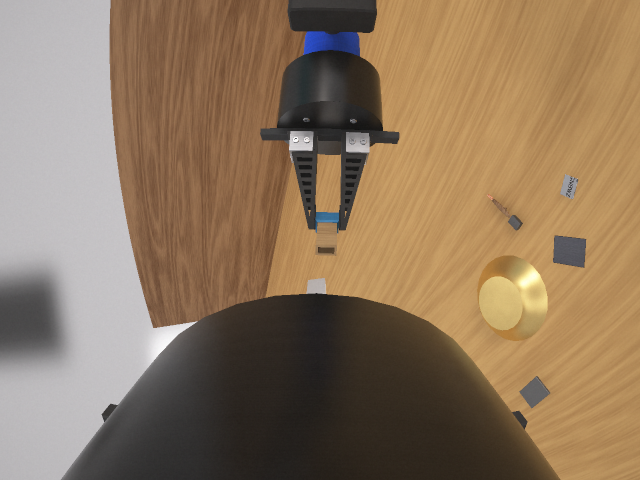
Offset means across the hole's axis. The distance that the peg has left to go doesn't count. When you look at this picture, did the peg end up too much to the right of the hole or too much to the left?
left
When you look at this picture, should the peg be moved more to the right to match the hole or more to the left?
right
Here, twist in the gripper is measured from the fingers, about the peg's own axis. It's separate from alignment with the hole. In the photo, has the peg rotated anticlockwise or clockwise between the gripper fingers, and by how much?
It has rotated 9° anticlockwise between the fingers.
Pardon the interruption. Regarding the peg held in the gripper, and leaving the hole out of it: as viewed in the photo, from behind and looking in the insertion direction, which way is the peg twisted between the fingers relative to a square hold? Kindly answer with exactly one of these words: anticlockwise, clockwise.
anticlockwise
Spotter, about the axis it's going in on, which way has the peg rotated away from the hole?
Counterclockwise
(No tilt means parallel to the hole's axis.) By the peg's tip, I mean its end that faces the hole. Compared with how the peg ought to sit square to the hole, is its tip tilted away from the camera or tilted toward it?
Away from the camera
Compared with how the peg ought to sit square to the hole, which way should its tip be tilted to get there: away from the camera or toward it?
Toward it
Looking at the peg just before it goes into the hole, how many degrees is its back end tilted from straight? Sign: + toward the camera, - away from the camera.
+25°
